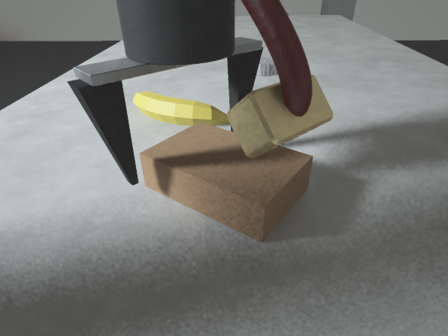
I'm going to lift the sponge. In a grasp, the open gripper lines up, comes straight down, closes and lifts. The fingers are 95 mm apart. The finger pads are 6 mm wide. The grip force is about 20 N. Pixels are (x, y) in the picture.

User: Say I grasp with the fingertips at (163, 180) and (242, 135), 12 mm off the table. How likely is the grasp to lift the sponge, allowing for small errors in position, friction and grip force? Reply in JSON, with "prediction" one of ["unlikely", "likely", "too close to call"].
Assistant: {"prediction": "too close to call"}
